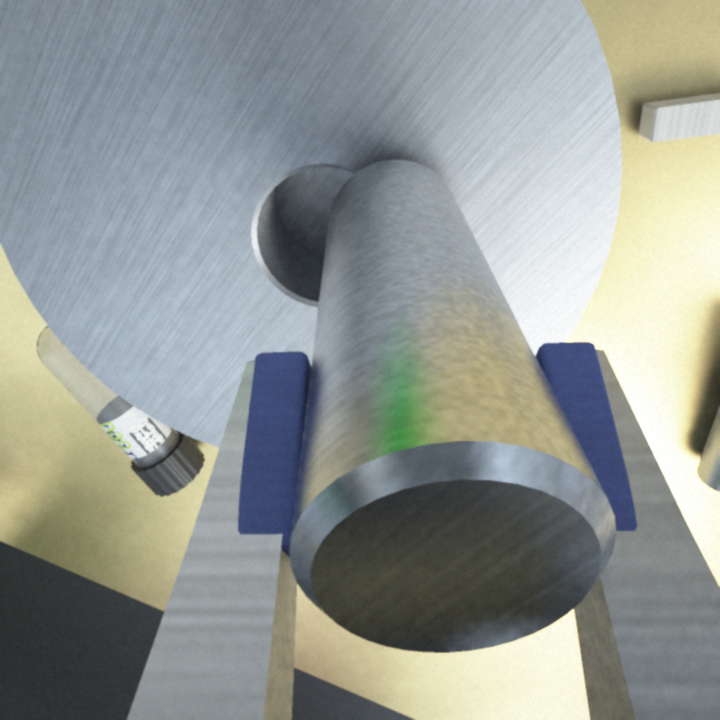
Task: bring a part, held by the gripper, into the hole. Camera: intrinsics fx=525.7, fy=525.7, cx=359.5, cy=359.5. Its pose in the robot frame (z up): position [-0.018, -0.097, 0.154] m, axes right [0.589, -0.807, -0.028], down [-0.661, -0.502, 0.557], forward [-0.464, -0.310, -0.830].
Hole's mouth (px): [326, 241]
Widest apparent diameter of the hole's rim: 143 px
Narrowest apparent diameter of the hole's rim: 134 px
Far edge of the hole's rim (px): [323, 304]
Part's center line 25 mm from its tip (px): [400, 270]
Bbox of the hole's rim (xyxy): [256, 168, 397, 304]
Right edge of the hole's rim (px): [397, 248]
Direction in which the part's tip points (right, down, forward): [-0.01, -0.56, 0.83]
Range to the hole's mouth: 12.9 cm
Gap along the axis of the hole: 3 mm
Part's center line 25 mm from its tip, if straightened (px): [396, 269]
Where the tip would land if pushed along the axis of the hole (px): [392, 219]
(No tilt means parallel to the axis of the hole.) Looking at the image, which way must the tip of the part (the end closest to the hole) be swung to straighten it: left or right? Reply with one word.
right
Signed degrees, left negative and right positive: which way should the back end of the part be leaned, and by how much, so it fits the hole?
-2°
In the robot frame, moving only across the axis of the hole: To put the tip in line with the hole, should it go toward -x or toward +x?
-x
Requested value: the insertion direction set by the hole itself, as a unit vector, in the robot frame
[0.00, 0.00, -1.00]
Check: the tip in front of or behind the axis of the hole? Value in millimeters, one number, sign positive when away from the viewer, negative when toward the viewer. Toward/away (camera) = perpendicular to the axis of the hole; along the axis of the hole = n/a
-7
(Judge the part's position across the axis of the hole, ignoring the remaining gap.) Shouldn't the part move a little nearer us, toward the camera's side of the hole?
No
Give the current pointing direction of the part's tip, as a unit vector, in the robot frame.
[-0.02, 0.03, -1.00]
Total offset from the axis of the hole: 16 mm
